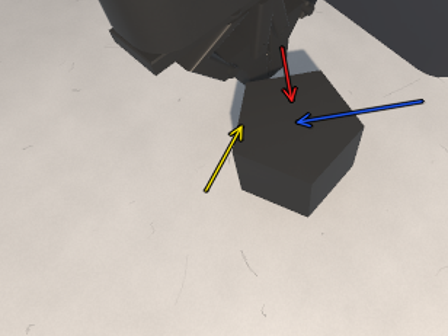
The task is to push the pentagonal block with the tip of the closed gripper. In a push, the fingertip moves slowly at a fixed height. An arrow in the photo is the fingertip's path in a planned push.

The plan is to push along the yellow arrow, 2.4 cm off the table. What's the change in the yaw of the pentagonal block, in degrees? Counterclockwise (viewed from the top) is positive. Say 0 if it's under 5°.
-38
